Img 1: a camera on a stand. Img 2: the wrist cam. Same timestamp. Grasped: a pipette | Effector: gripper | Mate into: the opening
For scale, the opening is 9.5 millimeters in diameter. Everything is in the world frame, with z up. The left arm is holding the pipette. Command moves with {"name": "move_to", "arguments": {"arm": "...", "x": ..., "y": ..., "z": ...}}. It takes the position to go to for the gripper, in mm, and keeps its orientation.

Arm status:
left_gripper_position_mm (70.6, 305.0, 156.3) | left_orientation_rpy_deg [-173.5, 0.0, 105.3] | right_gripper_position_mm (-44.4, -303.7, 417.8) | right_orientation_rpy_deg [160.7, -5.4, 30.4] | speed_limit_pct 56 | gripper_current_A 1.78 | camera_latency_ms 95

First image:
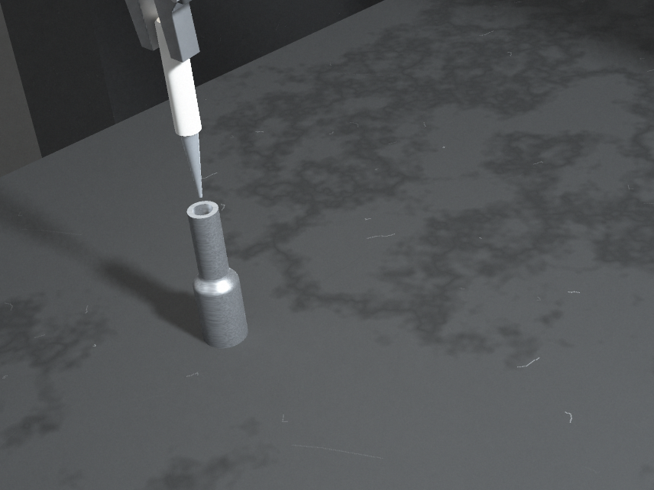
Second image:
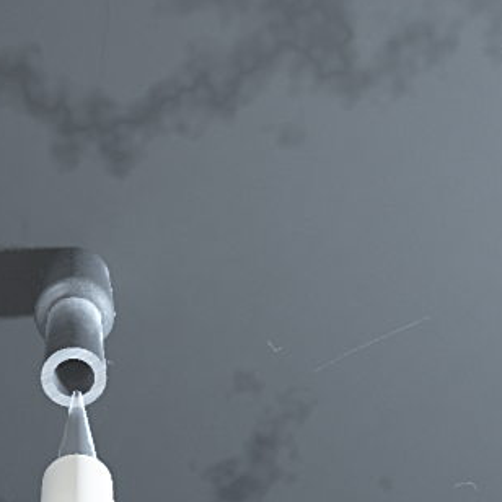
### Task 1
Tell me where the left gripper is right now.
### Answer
(70.6, 305.0, 156.3)
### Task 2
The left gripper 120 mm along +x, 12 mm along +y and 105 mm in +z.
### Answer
{"name": "move_to", "arguments": {"arm": "left", "x": 190.6, "y": 317.0, "z": 261.3}}
